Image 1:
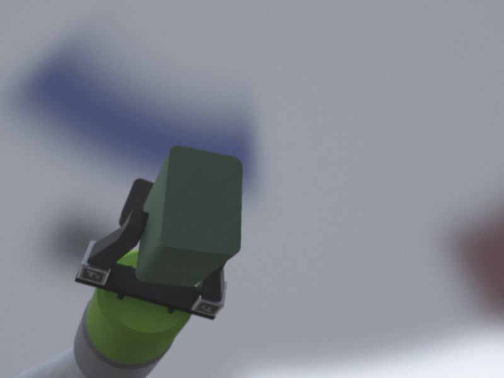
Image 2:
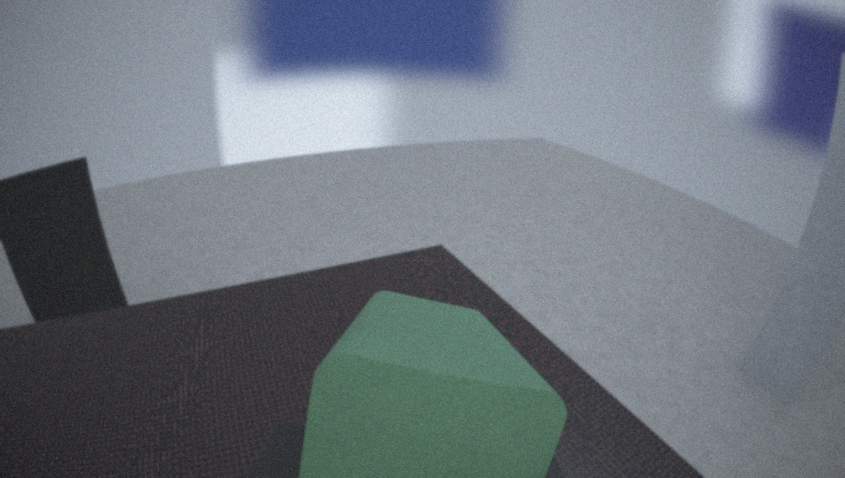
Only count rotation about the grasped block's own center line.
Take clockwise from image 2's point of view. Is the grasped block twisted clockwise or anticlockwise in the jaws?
Clockwise
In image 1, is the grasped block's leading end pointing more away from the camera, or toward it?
Toward
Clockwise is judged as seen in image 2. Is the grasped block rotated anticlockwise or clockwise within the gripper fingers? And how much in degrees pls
Clockwise, 11°
